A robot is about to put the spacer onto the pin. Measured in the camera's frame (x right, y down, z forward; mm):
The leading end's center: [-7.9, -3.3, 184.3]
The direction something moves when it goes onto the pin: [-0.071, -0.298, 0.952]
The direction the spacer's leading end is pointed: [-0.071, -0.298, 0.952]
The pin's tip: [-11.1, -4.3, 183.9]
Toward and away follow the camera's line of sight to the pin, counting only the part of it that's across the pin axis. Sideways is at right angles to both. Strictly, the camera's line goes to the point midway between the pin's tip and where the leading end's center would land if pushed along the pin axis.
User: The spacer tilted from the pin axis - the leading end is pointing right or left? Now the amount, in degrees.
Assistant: 0°
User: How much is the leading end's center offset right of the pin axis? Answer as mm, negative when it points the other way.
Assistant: +3.1
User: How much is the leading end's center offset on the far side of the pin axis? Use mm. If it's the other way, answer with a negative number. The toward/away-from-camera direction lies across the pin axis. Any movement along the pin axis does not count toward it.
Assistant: +1.3
